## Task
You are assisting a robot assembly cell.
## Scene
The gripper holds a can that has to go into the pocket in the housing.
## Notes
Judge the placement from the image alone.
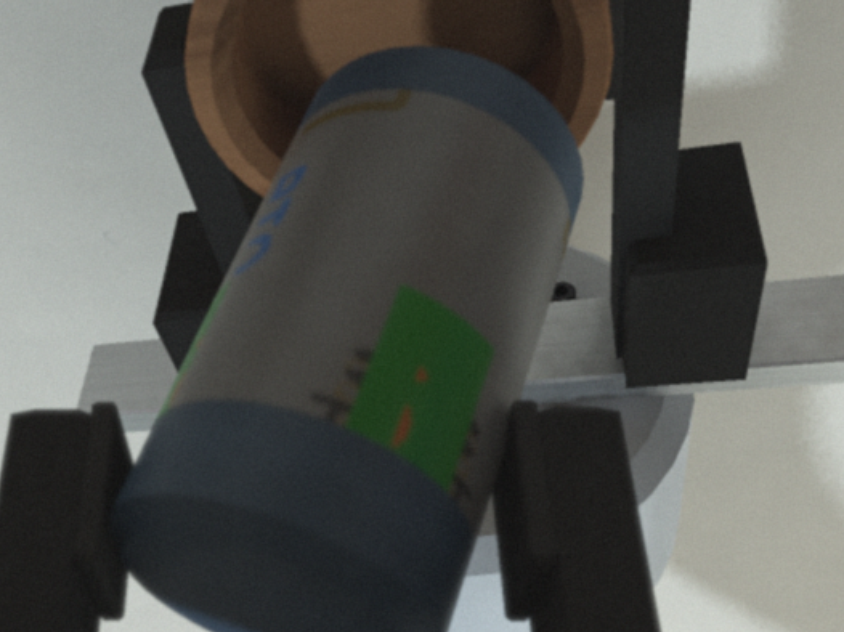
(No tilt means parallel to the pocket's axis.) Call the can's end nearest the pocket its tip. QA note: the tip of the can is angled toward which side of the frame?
Right
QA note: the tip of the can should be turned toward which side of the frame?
Left
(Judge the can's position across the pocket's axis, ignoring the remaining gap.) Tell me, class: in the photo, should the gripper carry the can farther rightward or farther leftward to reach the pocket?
It should carry it farther leftward.
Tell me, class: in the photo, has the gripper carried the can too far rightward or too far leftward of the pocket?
It has carried it too far rightward.
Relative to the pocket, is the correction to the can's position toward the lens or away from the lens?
Toward the lens
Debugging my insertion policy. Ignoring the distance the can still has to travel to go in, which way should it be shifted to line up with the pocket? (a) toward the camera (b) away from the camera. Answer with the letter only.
a
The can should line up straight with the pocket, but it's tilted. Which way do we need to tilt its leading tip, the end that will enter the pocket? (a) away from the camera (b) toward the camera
a
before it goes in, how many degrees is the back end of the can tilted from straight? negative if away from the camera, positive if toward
-2°
